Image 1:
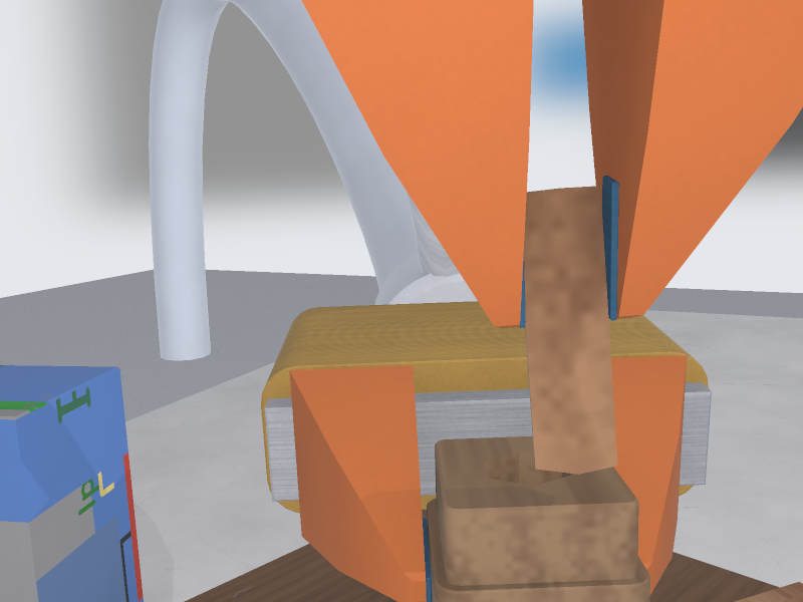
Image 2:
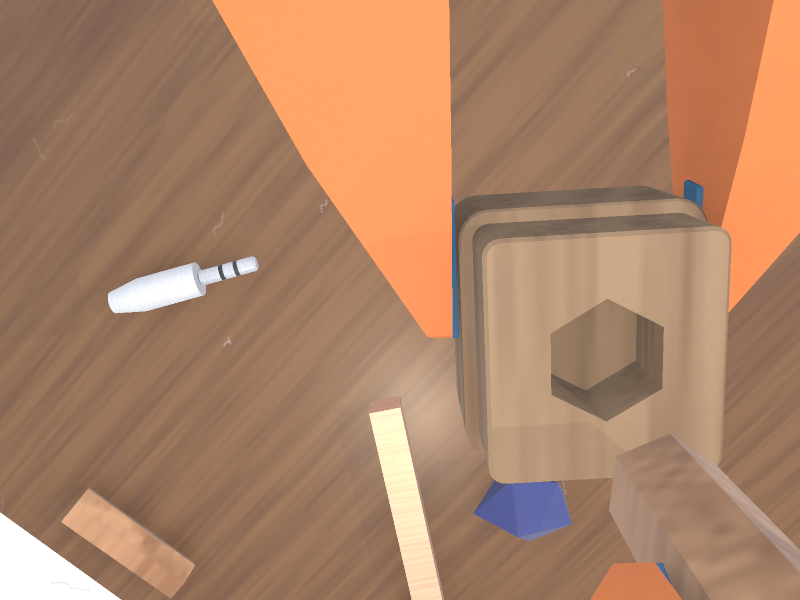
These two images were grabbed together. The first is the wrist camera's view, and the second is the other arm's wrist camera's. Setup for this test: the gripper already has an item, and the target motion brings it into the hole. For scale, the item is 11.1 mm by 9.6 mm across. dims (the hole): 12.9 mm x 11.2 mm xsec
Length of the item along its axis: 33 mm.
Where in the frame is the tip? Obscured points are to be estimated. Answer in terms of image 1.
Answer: (574, 460)
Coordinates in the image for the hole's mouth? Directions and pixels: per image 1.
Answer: (526, 467)
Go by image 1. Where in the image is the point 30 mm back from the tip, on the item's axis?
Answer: (558, 216)
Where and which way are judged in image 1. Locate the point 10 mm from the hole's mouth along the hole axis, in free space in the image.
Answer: (525, 397)
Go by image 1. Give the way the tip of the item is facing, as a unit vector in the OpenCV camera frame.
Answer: [0.08, 0.99, 0.07]
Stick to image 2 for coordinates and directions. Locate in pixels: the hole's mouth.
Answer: (607, 361)
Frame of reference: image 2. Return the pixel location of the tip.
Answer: (662, 488)
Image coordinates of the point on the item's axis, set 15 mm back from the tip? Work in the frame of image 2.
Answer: (717, 562)
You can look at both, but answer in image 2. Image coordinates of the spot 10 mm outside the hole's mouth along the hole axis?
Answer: (637, 397)
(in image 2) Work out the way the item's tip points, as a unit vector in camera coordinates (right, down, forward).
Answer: [0.04, -0.15, 0.99]
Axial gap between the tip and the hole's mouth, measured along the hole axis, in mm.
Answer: 5.2 mm
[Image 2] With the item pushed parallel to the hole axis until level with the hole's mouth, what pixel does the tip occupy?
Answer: (645, 464)
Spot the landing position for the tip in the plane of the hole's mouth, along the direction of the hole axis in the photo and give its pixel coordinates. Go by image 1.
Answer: (574, 500)
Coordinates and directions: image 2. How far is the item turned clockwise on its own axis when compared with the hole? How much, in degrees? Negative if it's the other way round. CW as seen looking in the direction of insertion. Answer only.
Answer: 8
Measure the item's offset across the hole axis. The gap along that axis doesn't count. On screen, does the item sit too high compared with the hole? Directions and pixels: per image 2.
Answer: No
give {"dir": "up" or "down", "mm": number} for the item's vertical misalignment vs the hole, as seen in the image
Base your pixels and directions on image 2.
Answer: {"dir": "down", "mm": 11.2}
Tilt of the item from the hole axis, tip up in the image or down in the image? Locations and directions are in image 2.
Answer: Down
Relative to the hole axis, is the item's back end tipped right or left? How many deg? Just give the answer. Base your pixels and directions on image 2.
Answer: Left, 3 deg
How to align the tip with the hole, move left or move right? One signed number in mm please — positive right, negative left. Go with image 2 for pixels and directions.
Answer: -4.7
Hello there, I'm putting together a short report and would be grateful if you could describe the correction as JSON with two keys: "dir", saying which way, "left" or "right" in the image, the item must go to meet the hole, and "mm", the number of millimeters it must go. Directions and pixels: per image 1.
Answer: {"dir": "left", "mm": 6.2}
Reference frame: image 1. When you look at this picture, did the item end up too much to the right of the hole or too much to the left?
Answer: right
